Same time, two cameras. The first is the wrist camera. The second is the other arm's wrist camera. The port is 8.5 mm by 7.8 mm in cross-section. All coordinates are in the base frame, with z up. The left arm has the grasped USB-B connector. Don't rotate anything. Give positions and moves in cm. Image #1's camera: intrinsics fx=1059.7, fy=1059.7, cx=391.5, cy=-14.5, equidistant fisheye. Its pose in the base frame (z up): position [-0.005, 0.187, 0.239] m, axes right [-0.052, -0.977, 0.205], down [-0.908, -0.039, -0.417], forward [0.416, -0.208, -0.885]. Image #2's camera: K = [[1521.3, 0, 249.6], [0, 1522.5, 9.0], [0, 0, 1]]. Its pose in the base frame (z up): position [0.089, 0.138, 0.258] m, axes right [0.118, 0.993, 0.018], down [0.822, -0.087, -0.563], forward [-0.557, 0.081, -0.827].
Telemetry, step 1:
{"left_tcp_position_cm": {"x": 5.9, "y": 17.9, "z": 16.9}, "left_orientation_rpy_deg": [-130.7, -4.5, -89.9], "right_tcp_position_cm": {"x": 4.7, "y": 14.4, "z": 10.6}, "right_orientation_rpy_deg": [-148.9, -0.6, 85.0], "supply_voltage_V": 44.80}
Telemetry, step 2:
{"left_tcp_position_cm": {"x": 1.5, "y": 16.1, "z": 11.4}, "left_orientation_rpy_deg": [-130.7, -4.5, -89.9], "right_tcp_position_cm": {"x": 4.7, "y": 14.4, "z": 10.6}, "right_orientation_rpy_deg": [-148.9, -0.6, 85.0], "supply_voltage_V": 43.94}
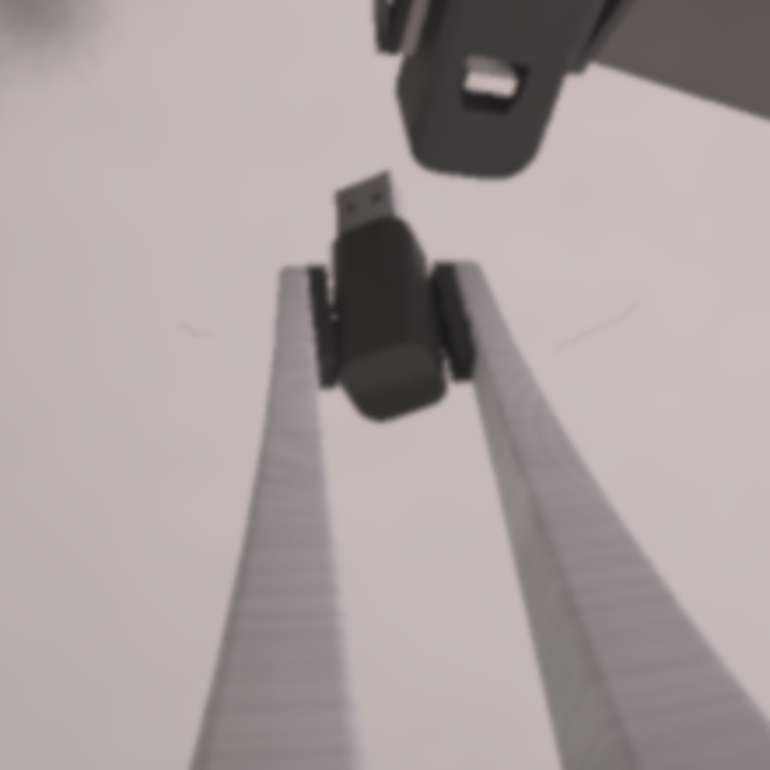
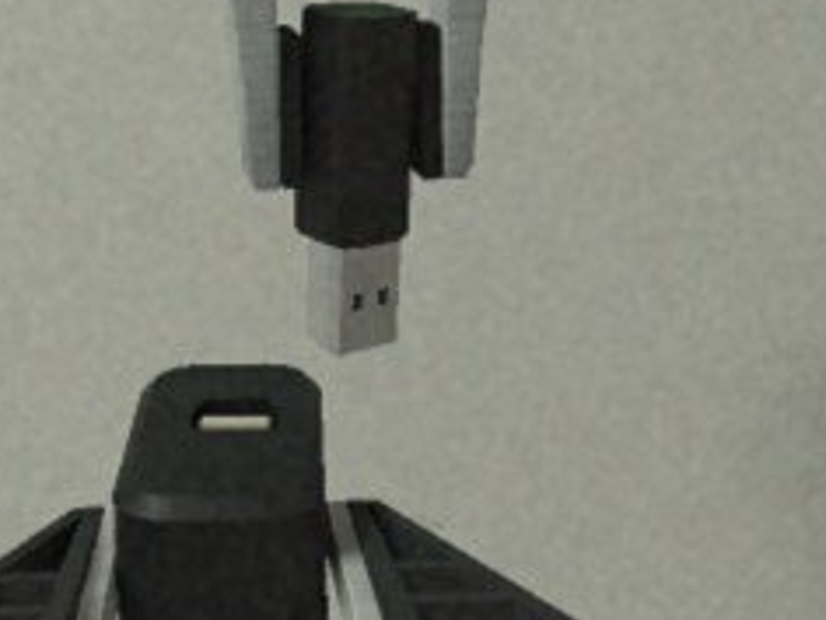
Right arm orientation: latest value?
[-148.9, -0.6, 85.0]
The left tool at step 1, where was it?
{"x": 5.9, "y": 17.9, "z": 16.9}
